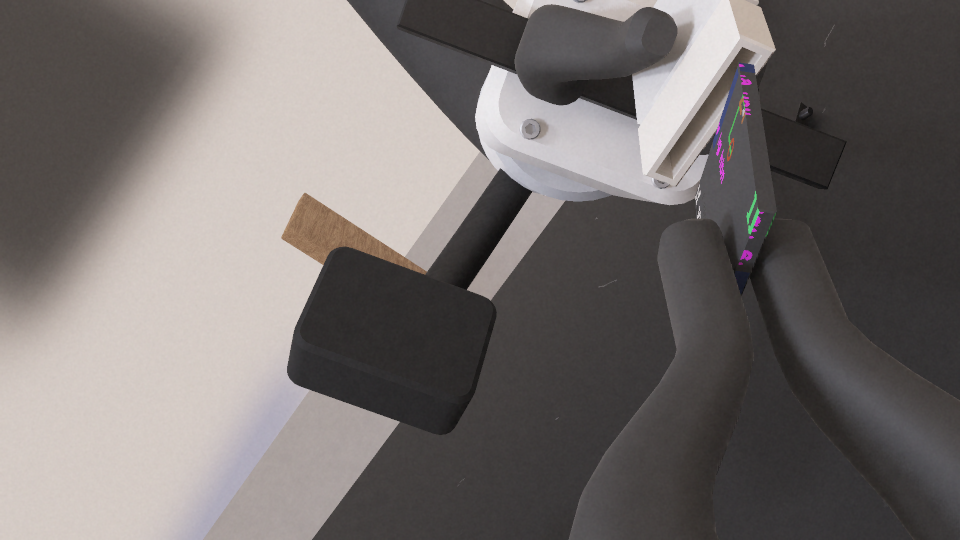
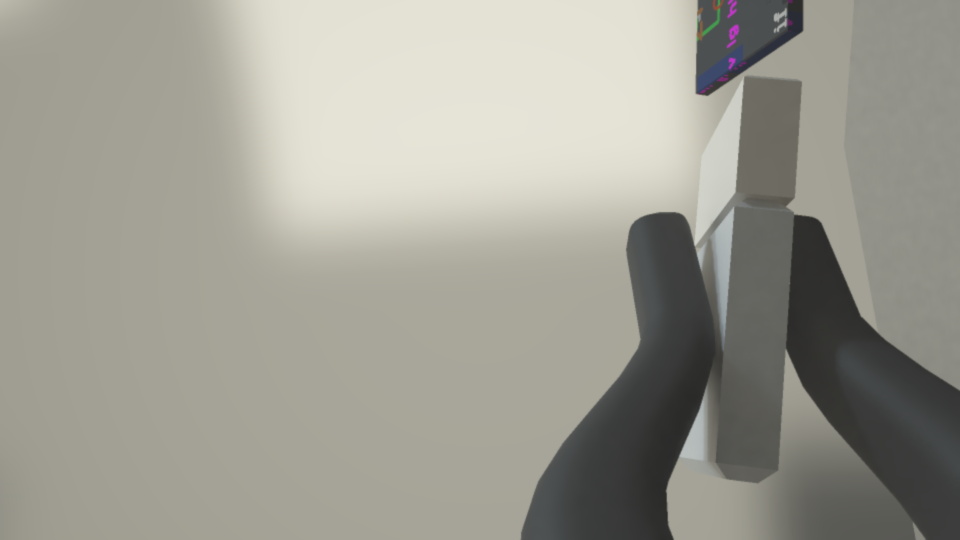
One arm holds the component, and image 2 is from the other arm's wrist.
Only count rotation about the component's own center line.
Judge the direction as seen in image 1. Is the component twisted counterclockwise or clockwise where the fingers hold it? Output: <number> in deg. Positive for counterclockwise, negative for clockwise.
-5
